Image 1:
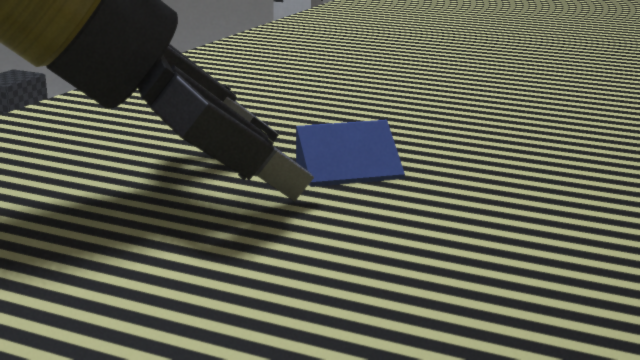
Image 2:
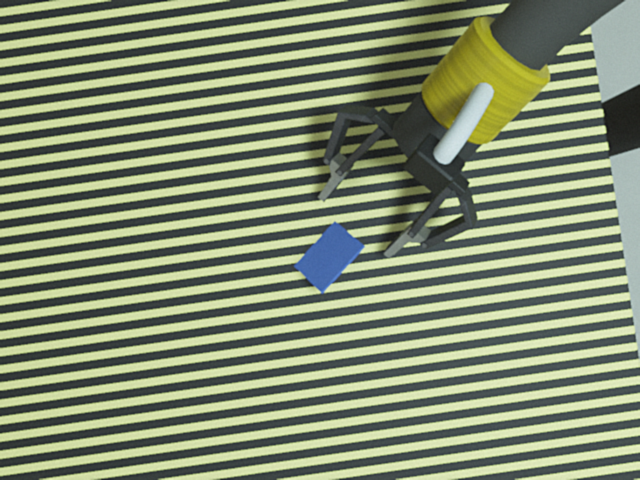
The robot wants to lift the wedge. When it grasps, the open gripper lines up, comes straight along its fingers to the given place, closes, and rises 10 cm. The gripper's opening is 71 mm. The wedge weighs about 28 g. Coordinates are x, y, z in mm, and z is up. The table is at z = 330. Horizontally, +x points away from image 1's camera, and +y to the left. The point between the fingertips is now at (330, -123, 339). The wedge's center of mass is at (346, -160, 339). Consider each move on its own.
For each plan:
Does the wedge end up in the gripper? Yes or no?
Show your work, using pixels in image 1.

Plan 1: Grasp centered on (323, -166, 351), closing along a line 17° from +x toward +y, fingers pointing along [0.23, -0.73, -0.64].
Open fingertips: (339, 131) and (381, 169)
Their height above the table: 21 mm
Way in: a finger hits the wedge at (308, 125).
Answer: No

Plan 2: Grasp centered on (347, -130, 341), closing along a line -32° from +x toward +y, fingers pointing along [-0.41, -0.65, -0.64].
Open fingertips: (263, 168) and (328, 137)
Their height above the table: 11 mm
Way in: clear.
The fingers overlap it by 11 mm from their tips.
They meet a corner or a slope.
That's too steep for friction to hold.
Answer: No
